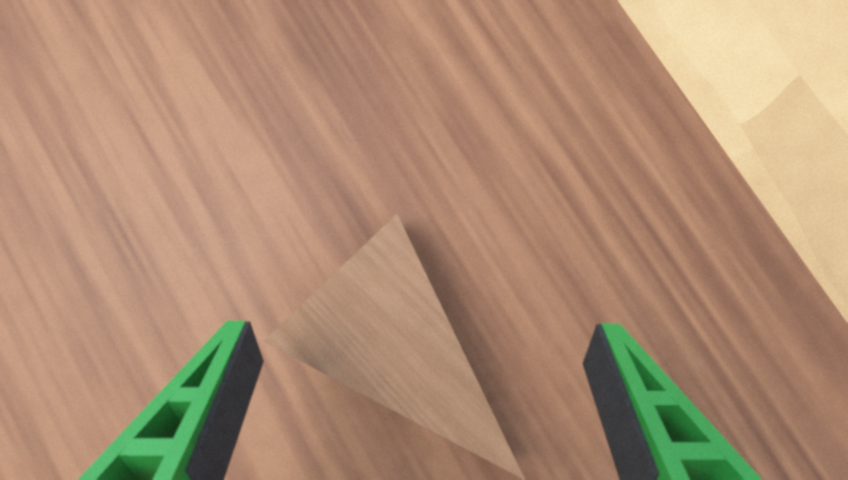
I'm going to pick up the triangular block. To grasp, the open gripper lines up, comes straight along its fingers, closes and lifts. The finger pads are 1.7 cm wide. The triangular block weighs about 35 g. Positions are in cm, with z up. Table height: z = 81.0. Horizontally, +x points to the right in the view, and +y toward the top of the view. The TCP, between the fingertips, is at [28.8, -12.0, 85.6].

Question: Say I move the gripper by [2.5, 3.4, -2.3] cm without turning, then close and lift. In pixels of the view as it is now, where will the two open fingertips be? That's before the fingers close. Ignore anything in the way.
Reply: [365, 227] and [636, 229]

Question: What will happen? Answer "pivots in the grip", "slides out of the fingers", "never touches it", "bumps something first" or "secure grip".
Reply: bumps something first

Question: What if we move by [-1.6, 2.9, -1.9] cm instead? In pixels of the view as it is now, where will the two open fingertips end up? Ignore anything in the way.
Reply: [233, 241] and [512, 243]
